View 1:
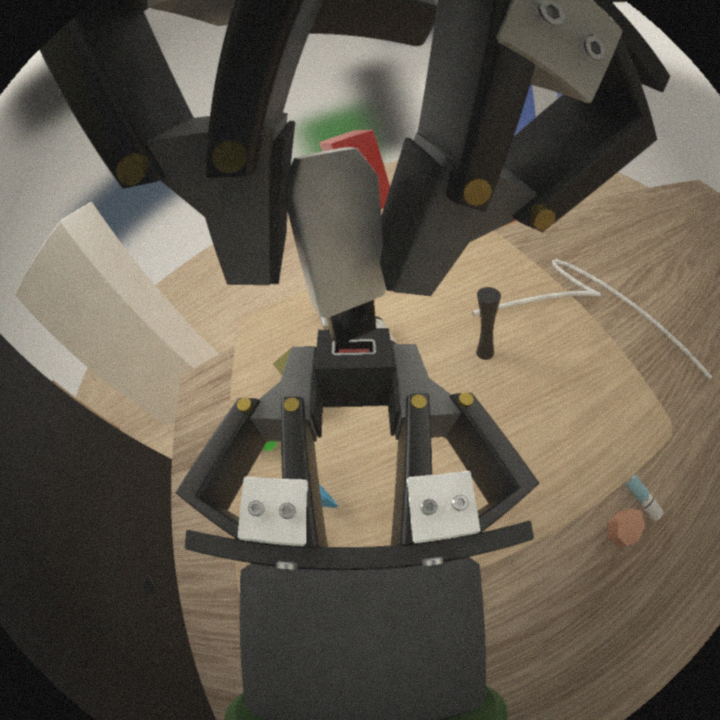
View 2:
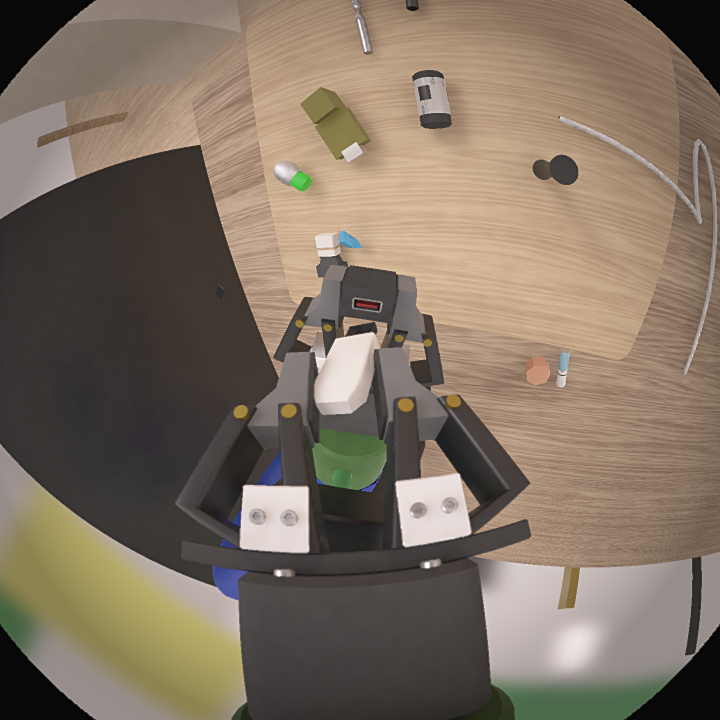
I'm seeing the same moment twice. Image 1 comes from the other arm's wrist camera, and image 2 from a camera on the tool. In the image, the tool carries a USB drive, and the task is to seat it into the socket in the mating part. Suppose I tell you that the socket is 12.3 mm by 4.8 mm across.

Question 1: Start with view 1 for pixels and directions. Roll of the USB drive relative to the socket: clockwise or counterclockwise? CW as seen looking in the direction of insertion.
Counterclockwise
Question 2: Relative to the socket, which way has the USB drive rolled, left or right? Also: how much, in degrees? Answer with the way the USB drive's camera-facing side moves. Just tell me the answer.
Right, 25°
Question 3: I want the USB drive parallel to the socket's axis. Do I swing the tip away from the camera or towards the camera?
Away
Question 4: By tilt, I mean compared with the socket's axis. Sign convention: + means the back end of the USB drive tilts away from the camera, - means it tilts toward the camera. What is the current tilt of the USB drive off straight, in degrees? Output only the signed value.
+3
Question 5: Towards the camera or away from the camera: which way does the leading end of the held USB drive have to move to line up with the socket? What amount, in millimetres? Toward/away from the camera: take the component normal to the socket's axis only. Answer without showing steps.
Away, 5 mm
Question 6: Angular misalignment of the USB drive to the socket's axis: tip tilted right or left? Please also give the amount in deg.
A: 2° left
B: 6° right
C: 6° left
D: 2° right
B
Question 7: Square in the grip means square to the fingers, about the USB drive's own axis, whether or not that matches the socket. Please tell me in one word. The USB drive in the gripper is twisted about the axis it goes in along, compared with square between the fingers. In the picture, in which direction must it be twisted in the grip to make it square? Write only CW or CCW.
CW
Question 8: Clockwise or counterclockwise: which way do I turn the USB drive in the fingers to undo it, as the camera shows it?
clockwise
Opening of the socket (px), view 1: (353, 347)
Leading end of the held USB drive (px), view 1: (354, 333)
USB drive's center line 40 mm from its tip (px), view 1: (330, 184)
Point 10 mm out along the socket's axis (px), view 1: (353, 324)
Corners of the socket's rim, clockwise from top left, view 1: (334, 341), (372, 341), (373, 352), (334, 353)
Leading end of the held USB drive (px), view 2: (363, 328)
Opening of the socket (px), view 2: (367, 305)
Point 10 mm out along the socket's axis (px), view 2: (364, 317)
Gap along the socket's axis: 11 mm
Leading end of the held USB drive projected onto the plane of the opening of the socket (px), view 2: (366, 314)
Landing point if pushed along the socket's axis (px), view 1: (354, 359)
